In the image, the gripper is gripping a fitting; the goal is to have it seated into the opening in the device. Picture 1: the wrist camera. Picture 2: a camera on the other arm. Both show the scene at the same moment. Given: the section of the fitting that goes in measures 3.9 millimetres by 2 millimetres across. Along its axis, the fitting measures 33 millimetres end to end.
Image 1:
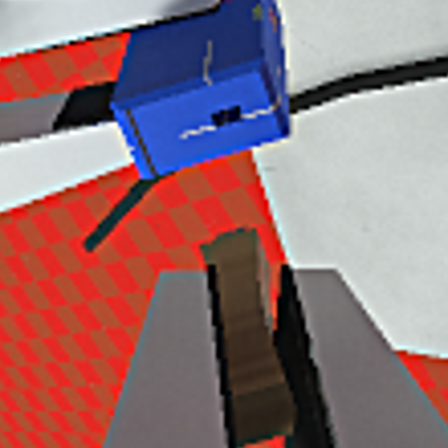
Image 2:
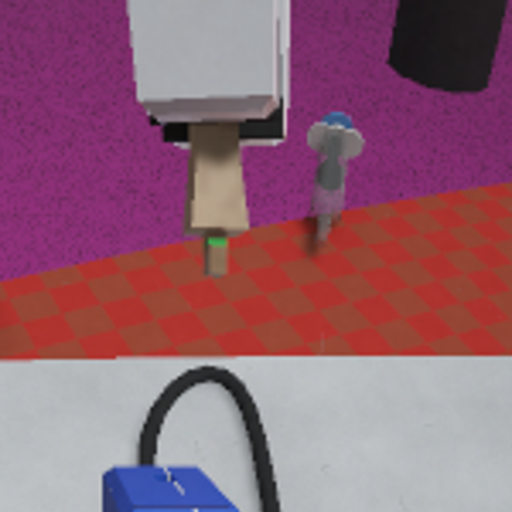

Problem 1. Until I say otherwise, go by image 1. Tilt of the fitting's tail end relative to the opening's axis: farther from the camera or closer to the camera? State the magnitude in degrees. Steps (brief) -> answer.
Leading end at (232, 237)
30 mm back along its center line: (256, 394)
If it were straight, that would be at (227, 401)
The difference has a component of 7.3 px closer to the camera
At about 7.8 px/mm, that's 7.3 / 7.8 = 0.9 mm
Its tail end leans asin(0.9 / 30) = 2° that way, so its leading end points farther from the camera
So: 2° closer

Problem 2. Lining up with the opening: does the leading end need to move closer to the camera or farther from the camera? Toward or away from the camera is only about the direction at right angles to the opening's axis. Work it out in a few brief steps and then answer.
Image 1: leading end at (232, 237), opening at (227, 116)
Image 2: leading end at (214, 275), opening at (164, 478)
Let g be the gap along the axis, d the offset away from image 1's camera, and s the offset to the right in image 1
s ≈ 1.2 mm
In image 1 it looks 14.4 mm out along the axis: 0.43 g + 0.9 d - 0.01 s = 14.4
In image 2 it looks 22.7 mm out along the axis: 0.98 g - 0.04 d + 0.22 s = 22.7
Solving: g = 23.1 mm, d = 5.0 mm
So: Closer

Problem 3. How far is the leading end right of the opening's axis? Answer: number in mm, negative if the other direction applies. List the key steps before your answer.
Leading end at (232, 237), opening at (227, 116)
Gap along the axis ≈ 23.2 mm
Pushed straight in, it lands at (234, 148)
Its miss has a component of 8.7 px right
Scale that way ≈ 7.25 px/mm
Offset = 8.7 / 7.25 = 1.2 mm
So: +1.2

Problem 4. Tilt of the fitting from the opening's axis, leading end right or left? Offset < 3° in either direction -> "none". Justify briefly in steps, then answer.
Leading end at (232, 237)
30 mm back along its center line: (256, 394)
If it were straight, that would be at (227, 401)
The difference has a component of 29.2 px right
At about 10.53 px/mm, that's 29.2 / 10.53 = 2.8 mm
Its tail end leans asin(2.8 / 30) = 5° that way, so its leading end points left
So: Left

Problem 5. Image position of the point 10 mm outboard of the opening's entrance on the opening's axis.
(225, 150)

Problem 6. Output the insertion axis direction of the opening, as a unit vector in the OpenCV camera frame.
[0.07, -0.33, 0.94]

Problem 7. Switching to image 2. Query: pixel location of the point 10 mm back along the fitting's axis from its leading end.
(214, 188)

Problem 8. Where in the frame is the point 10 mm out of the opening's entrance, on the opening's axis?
(167, 391)

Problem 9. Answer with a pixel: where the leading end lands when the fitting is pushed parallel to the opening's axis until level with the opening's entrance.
(208, 478)
